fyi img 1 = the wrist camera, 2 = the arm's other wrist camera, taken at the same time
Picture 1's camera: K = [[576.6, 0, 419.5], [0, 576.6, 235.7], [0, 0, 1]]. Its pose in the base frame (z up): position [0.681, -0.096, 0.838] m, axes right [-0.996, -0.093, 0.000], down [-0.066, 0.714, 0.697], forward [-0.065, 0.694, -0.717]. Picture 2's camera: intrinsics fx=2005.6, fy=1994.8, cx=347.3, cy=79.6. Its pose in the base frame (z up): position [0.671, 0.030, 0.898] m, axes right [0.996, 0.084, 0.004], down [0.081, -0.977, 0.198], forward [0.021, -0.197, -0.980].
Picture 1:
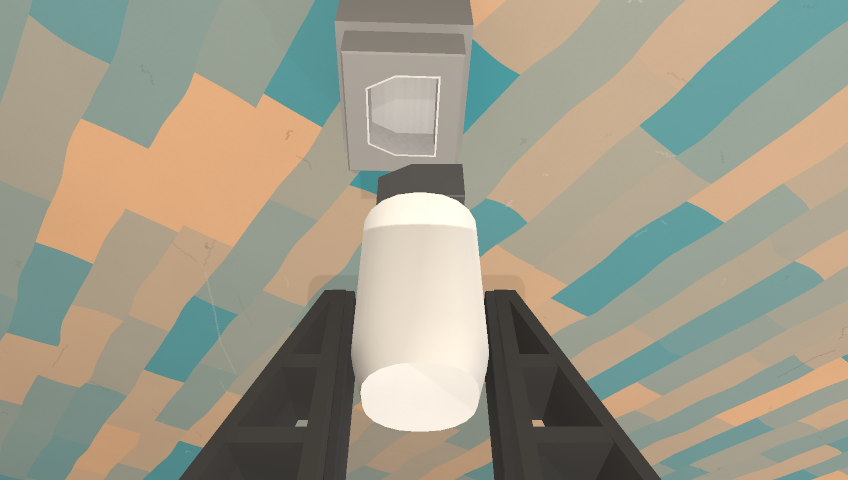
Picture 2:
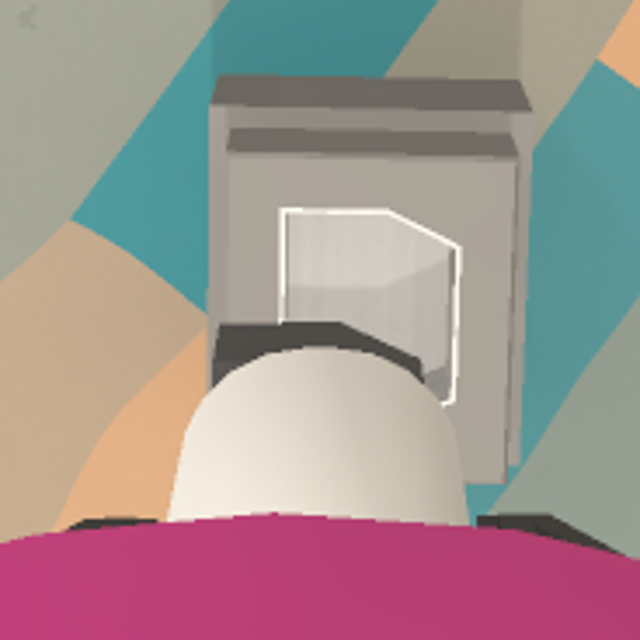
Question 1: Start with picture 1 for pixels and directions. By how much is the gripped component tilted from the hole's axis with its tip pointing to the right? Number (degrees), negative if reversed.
0

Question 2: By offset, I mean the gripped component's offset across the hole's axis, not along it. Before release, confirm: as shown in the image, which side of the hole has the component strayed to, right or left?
Right

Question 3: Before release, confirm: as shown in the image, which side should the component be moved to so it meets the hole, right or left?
Left

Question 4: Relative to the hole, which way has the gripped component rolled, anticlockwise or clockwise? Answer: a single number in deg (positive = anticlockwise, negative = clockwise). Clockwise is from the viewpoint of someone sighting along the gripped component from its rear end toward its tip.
2

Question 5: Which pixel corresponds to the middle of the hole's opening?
[402, 117]

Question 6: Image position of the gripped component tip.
[420, 205]

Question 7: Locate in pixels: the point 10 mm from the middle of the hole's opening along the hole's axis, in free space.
[401, 144]

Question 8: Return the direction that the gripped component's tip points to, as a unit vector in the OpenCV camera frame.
[0.00, -0.70, 0.72]

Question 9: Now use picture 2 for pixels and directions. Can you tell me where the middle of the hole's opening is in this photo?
[368, 322]

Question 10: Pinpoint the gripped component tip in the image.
[321, 447]

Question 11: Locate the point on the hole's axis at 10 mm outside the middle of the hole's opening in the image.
[370, 360]

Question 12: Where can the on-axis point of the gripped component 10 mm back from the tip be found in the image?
[320, 501]

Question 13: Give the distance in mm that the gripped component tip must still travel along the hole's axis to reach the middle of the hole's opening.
29.3 mm

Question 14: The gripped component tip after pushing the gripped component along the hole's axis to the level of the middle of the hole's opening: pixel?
[324, 321]

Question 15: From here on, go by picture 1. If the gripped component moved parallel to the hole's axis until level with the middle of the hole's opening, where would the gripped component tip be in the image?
[420, 118]

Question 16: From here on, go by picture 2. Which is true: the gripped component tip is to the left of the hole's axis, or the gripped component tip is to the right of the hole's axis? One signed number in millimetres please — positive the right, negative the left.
-3.9

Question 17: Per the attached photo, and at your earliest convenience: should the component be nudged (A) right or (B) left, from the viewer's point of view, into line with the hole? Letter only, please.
A
